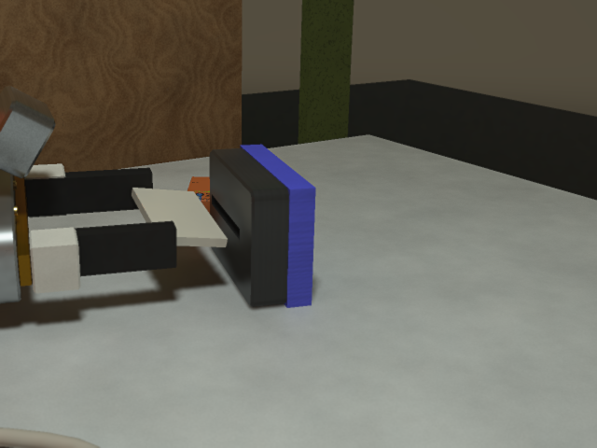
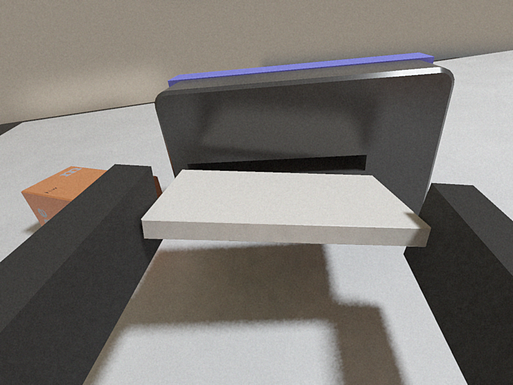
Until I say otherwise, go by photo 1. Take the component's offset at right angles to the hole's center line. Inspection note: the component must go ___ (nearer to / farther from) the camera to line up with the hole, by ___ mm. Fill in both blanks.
Farther from, 1 mm

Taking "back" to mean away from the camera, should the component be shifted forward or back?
back

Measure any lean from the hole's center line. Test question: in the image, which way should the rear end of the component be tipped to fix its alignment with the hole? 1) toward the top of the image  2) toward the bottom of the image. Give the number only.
2

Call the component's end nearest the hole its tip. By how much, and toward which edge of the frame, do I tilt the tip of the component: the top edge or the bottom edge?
7° toward the top edge

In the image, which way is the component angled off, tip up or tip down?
Tip down

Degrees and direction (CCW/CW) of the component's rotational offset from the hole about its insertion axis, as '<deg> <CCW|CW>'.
7 CW

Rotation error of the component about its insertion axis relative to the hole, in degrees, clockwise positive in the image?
+7

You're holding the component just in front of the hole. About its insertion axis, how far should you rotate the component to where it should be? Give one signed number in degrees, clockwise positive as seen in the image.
-7°

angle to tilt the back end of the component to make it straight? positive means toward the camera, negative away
-8°
